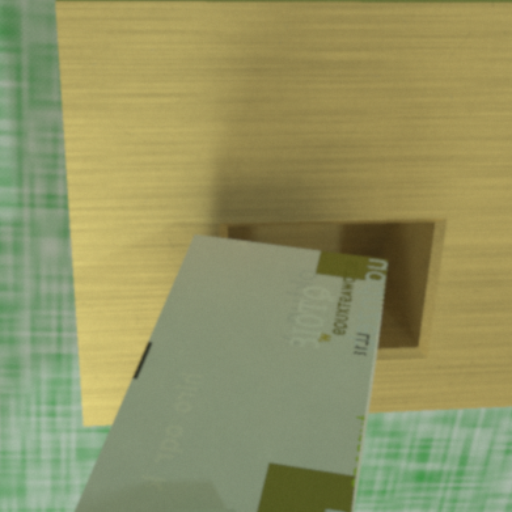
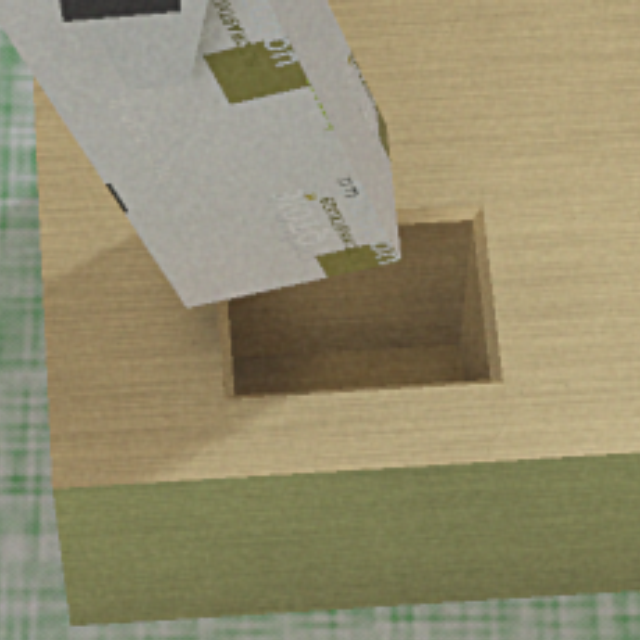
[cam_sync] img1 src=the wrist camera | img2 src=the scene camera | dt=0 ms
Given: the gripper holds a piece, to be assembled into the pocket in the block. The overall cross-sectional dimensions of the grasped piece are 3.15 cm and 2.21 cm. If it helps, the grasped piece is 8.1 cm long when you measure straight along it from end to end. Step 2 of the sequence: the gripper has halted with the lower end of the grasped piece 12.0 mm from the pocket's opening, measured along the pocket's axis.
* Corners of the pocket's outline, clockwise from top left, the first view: (228, 231), (437, 226), (420, 352), (225, 359)
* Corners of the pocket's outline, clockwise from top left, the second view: (222, 228), (473, 213), (491, 373), (234, 389)
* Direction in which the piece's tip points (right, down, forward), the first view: [0.17, -0.54, 0.82]
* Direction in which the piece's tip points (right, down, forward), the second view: [0.28, 0.31, 0.91]

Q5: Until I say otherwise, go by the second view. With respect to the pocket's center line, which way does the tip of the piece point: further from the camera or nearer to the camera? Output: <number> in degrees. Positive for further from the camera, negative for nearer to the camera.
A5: 5

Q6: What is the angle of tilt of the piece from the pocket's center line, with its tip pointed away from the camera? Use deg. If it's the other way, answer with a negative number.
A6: 5

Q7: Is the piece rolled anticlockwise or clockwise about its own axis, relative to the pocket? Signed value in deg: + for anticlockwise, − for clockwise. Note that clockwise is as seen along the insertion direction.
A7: 0
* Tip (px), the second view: (286, 216)
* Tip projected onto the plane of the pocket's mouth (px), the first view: (278, 263)
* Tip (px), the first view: (287, 301)
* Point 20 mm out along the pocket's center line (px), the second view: (358, 220)
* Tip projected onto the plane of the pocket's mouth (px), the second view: (286, 264)
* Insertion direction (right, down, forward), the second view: [0.01, 0.40, 0.92]
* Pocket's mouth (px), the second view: (355, 300)

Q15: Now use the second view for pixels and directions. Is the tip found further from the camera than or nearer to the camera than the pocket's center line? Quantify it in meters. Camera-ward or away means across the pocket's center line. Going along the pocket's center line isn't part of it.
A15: Further, 0.0060 m

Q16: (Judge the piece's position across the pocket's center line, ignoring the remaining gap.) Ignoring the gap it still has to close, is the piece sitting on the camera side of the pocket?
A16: No
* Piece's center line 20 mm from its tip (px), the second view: (246, 145)
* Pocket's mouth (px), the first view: (329, 294)
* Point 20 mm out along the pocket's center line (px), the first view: (348, 361)
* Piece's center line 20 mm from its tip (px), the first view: (265, 380)
